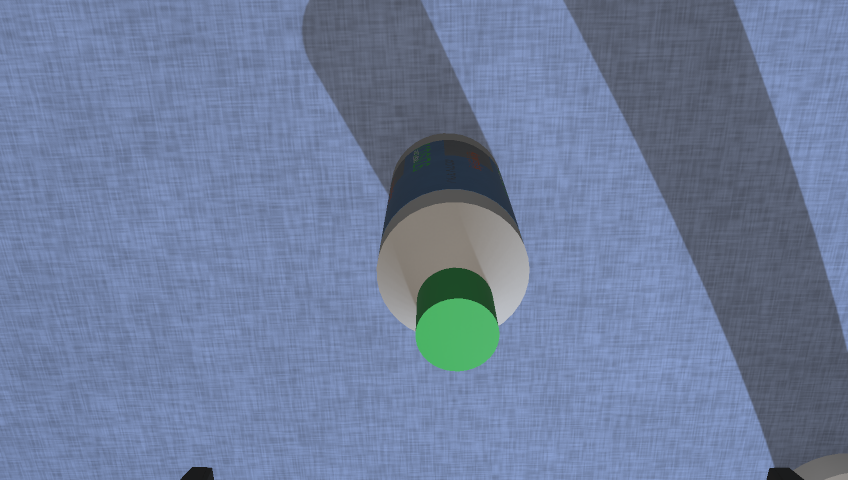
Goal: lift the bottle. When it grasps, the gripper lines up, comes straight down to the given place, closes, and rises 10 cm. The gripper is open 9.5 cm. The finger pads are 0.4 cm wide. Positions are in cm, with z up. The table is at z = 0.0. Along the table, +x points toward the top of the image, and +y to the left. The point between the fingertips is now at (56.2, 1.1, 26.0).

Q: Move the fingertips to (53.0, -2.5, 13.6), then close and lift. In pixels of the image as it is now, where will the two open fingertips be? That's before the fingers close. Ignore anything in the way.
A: (425, 302) and (688, 302)

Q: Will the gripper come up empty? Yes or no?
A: Yes
